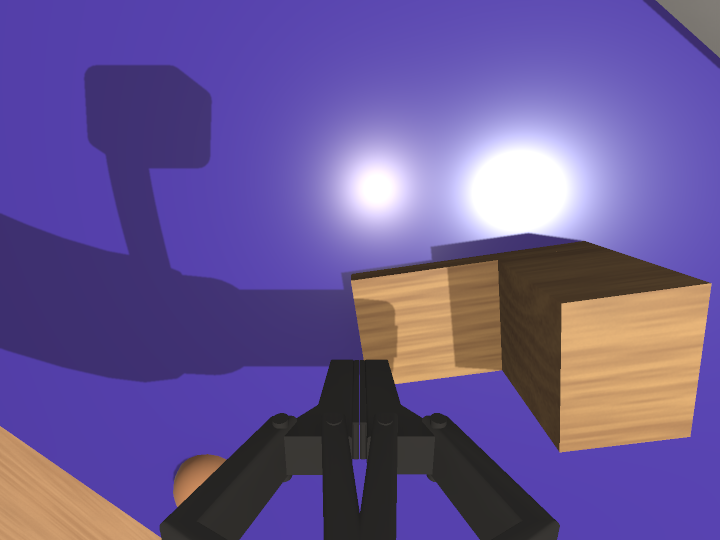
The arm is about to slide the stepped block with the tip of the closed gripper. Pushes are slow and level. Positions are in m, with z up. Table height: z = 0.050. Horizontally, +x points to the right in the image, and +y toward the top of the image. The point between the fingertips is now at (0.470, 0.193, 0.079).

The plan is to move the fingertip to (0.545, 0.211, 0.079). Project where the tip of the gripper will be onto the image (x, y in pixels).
(557, 332)

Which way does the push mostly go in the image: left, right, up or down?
right

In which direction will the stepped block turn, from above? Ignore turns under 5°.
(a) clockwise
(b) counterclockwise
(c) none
c
